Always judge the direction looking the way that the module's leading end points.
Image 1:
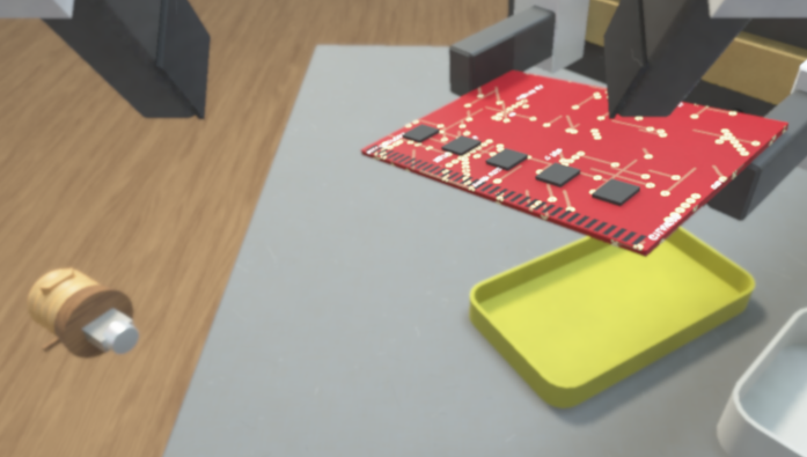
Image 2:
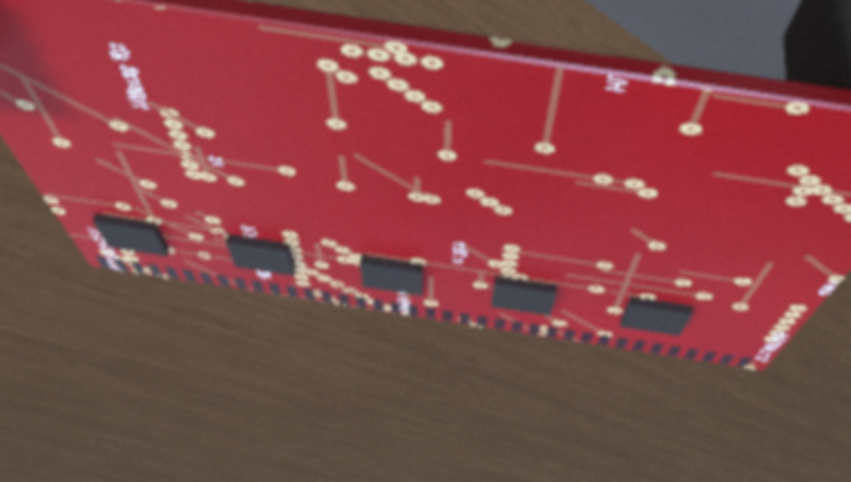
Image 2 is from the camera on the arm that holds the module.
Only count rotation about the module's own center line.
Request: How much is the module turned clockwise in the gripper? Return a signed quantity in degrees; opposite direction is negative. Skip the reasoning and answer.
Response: +10
